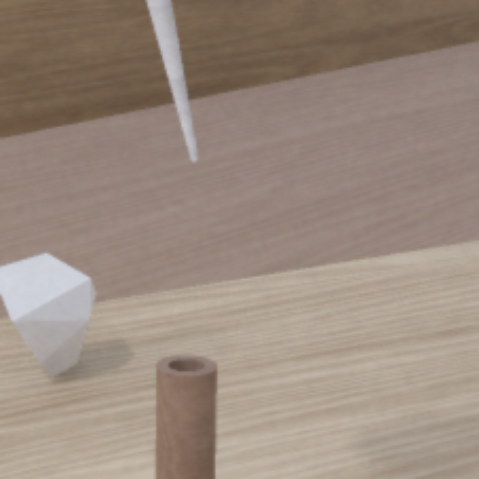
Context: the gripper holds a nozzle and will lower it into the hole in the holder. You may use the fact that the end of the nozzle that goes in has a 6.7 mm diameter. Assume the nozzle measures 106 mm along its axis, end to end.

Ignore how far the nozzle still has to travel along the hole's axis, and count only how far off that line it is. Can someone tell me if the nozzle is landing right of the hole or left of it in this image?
It's landing right of it.

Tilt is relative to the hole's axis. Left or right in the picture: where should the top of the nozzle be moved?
Right
